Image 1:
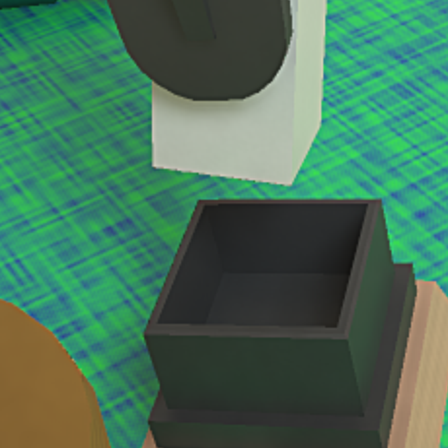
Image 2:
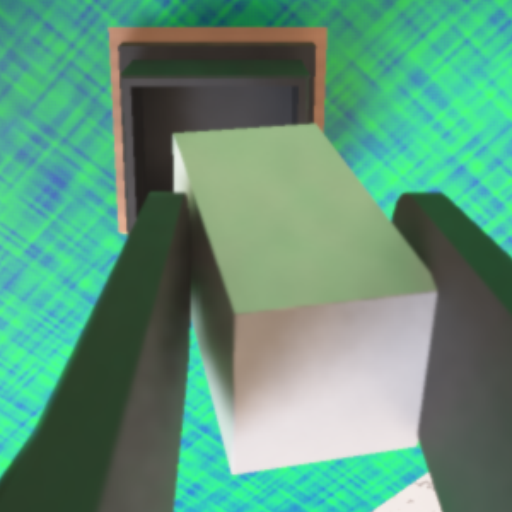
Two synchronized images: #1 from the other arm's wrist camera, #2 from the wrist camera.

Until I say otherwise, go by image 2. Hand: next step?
Tilt the held block's rear end 12° left and 9° toward the camera, pivoting on its tip. Shift the held block 4 mm left. Then guide it straight in.
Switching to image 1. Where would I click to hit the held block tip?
x=239, y=146
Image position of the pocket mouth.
x=266, y=261
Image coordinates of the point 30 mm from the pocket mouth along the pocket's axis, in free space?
x=213, y=54
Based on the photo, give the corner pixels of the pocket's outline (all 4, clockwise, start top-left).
x=204, y=204, x=368, y=203, x=337, y=327, x=156, y=323
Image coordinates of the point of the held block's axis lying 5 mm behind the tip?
x=240, y=107
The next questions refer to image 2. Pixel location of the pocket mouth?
x=215, y=166
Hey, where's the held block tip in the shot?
x=244, y=192
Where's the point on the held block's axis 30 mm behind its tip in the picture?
x=323, y=363
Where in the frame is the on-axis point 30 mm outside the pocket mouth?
x=206, y=254
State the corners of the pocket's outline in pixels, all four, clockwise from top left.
x=130, y=85, x=298, y=85, x=295, y=242, x=137, y=242
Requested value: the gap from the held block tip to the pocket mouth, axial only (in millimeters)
15 mm
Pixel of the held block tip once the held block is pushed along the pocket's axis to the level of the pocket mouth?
x=243, y=157
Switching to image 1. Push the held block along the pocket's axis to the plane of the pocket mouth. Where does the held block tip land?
x=263, y=240
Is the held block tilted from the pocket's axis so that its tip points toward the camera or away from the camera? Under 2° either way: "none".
Toward
